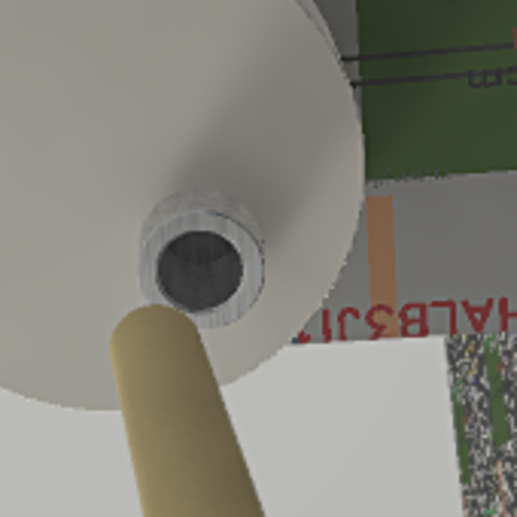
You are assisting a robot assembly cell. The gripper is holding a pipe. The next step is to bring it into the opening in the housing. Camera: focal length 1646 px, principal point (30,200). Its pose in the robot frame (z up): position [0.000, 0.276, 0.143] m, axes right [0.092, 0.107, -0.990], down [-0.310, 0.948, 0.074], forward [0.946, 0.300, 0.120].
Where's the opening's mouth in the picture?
(200,271)
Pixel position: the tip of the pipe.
(155,348)
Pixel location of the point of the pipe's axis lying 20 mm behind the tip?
(171,405)
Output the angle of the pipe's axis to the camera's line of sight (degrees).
21°
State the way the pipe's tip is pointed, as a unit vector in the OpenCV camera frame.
[-0.03, -0.27, 0.96]
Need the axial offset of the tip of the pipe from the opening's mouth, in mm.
44.5 mm
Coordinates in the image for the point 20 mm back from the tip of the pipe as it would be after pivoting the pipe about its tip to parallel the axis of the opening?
(152,411)
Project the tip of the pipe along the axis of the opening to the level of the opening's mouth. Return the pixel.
(161,239)
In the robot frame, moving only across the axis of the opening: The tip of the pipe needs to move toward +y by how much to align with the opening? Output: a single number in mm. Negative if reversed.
6.0
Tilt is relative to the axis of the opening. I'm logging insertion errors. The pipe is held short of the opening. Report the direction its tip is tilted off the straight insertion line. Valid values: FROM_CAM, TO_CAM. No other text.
FROM_CAM
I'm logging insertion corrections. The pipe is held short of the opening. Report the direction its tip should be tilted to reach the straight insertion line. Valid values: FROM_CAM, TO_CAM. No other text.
TO_CAM
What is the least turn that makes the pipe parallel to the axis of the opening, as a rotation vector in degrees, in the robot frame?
[0, 7, -2]
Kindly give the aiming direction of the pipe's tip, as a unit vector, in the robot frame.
[0.99, 0.03, 0.12]
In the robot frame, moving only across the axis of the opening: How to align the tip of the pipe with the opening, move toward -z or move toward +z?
-z
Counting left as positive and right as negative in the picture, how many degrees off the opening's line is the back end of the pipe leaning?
-7°
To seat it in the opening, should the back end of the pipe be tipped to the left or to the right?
left
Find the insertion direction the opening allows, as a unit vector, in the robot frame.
[1.00, 0.00, 0.00]
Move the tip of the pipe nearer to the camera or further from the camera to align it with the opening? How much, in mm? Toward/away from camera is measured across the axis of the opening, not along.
further, 5.4 mm
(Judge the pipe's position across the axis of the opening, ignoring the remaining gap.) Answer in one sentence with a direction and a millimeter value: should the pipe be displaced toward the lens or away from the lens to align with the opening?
It should be displaced 5.4 mm away from the lens.
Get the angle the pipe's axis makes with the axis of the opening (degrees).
7°
